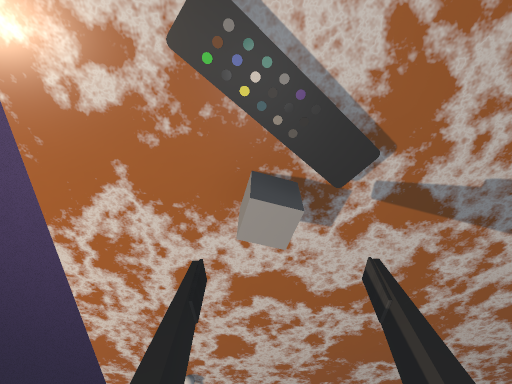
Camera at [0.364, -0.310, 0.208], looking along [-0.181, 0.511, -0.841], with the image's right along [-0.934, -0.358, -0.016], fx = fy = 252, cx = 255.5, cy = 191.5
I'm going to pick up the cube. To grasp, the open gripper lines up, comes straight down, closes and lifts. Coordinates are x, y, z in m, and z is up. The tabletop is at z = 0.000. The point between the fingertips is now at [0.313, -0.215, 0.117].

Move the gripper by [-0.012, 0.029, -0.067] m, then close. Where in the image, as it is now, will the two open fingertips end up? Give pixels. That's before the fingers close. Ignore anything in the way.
[224, 230] and [327, 229]

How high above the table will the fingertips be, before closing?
0.050 m

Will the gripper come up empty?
Yes

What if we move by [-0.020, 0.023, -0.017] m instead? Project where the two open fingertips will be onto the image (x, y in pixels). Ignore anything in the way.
[230, 277] and [360, 276]

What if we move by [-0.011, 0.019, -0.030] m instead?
[221, 255] and [346, 254]

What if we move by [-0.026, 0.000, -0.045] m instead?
[253, 227] and [374, 226]

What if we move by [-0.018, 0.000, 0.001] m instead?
[237, 279] and [394, 278]
